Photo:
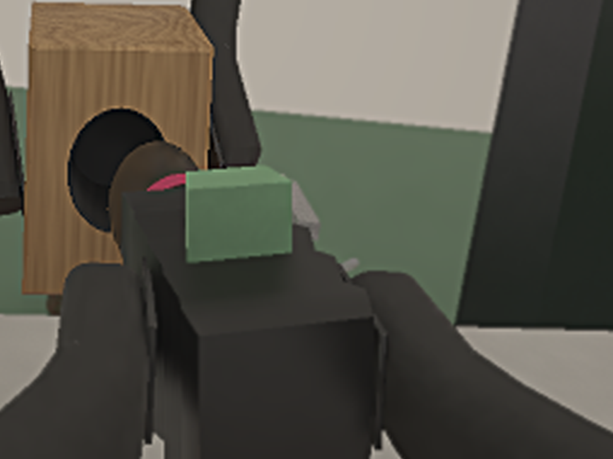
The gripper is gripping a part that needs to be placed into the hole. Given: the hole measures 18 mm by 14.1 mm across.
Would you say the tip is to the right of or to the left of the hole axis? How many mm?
3.8 mm right
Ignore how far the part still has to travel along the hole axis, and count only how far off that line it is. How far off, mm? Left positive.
-3.8 mm
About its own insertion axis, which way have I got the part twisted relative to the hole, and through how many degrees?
Counterclockwise, through 3 degrees.
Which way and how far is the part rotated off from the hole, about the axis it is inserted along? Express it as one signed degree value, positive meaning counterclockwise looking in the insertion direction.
+3°
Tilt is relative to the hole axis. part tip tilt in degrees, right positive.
-7
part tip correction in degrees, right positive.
7
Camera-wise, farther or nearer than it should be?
Nearer
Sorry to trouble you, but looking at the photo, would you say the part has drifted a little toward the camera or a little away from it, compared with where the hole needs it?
toward
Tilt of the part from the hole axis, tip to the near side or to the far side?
near side
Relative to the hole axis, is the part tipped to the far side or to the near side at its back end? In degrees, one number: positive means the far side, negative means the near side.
2
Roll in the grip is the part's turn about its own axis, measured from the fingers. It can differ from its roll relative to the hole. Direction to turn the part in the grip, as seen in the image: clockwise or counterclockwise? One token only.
clockwise
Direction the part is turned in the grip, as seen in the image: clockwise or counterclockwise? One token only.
counterclockwise
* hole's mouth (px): (118, 171)
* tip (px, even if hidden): (155, 202)
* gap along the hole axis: 25.2 mm
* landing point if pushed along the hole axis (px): (138, 138)
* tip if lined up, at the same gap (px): (132, 242)
